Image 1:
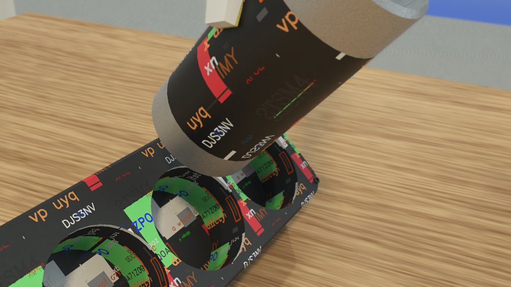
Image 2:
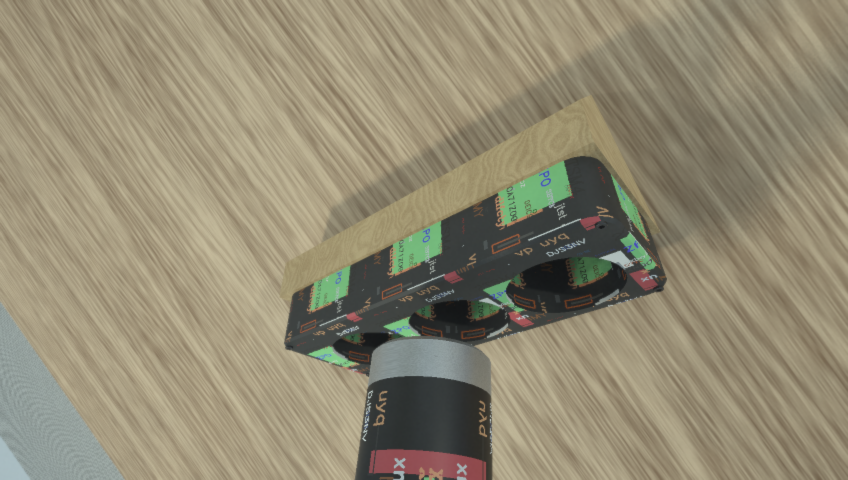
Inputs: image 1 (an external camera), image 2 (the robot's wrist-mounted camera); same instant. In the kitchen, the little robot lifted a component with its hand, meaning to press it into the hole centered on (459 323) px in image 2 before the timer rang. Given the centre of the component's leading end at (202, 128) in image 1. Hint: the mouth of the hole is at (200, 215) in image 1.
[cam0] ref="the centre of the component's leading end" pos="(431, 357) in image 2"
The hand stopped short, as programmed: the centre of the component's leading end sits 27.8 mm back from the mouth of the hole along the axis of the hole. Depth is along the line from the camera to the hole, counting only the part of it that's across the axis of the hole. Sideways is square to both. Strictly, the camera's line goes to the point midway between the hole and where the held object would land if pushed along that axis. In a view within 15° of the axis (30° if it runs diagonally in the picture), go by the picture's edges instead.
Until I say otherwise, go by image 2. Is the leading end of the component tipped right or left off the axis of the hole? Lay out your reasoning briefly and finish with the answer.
Leading end at (431, 357)
30 mm back along its center line: (426, 432)
If it were straight, that would be at (432, 432)
The difference has a component of 6.0 px left
At about 2.57 px/mm, that's 6.0 / 2.57 = 2.3 mm
Its back end leans asin(2.3 / 30) = 4° that way, so its leading end points right
So: Right

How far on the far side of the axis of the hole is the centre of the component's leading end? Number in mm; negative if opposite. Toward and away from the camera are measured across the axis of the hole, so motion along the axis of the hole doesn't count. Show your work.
Image 2: leading end at (431, 357), hole at (459, 323)
Image 1: leading end at (202, 128), hole at (200, 215)
Let g be the gap along the axis, d the offset away from image 2's camera, and s the offset to the right in image 2
s ≈ -13.4 mm
In image 2 it looks 13.8 mm out along the axis: 0.92 g + 0.4 d + 0.01 s = 13.8
In image 1 it looks -31.4 mm across the axis (down is positive): 0.83 d + 0.55 s = -31.4
Solving: g = 27.7 mm, d = -29.0 mm
So: -29.0
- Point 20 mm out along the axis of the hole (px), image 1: (225, 198)
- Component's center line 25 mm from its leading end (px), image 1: (232, 97)
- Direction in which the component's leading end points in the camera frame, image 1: [-0.56, 0.49, 0.67]
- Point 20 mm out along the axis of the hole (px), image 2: (461, 361)
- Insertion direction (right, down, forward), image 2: [0.00, -0.82, 0.57]
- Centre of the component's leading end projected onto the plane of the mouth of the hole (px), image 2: (430, 298)
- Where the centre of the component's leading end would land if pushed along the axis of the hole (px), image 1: (169, 156)
